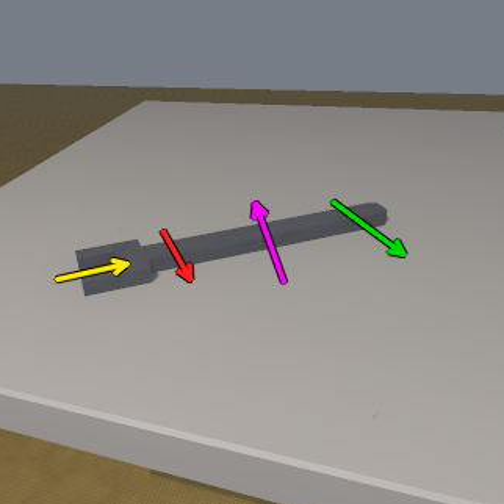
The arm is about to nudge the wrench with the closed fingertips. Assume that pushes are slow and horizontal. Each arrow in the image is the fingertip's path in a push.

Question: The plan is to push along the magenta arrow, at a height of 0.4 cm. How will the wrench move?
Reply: It slides, and turns counterclockwise by about 35° (seen from above).
